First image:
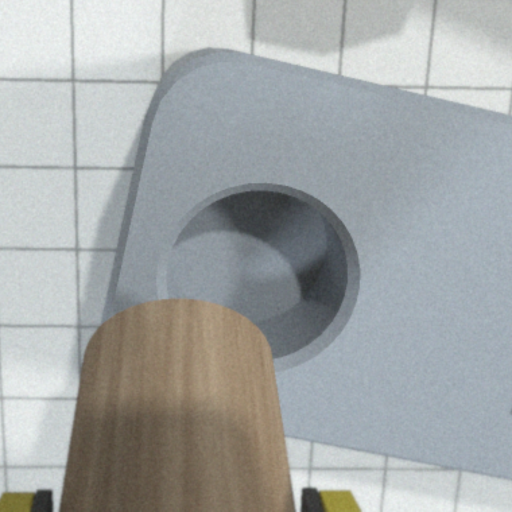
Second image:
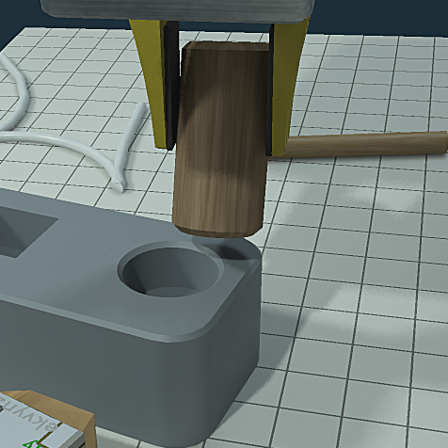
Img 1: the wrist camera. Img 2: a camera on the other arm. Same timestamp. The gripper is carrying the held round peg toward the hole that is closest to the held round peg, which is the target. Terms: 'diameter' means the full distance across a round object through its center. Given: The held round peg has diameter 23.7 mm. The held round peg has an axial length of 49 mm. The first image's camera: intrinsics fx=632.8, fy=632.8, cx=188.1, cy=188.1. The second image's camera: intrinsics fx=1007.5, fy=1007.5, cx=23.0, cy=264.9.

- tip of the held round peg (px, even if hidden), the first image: (178, 355)
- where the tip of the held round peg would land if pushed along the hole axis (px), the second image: (216, 259)
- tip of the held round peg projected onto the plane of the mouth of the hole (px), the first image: (178, 324)
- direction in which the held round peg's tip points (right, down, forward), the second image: [-0.02, 0.98, 0.22]
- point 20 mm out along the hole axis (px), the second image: (168, 202)
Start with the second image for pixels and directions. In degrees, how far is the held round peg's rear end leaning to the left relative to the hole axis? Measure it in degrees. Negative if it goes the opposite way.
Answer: -4
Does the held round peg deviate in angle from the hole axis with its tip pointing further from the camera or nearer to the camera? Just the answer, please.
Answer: nearer
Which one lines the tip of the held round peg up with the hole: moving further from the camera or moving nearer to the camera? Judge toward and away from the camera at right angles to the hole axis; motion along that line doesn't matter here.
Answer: nearer
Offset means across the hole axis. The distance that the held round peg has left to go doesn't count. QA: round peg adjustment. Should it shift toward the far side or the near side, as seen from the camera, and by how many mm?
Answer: Near side, 4 mm
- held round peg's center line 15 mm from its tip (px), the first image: (177, 462)
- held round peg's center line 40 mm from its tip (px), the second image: (226, 77)
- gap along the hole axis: 9 mm
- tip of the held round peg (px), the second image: (216, 231)
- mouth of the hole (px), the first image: (258, 282)
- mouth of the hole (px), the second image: (170, 267)
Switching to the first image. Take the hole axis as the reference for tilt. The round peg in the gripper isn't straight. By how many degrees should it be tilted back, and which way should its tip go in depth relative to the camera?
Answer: 20°, tip away from the camera
